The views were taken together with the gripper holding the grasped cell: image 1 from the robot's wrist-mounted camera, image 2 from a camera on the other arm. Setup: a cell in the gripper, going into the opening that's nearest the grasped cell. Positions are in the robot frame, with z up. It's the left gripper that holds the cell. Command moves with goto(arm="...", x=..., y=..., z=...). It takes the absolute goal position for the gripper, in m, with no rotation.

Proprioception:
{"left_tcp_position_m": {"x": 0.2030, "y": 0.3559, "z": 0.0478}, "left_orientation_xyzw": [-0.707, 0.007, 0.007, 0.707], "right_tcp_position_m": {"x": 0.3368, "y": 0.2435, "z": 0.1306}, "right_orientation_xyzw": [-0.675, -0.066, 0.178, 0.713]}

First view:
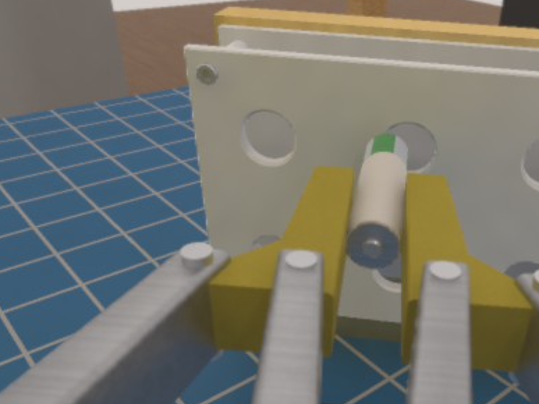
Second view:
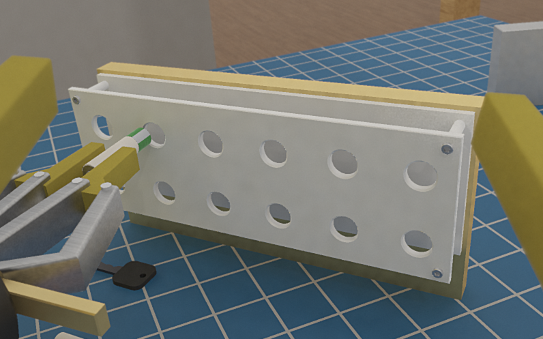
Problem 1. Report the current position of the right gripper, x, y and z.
{"x": 0.3368, "y": 0.2435, "z": 0.1306}
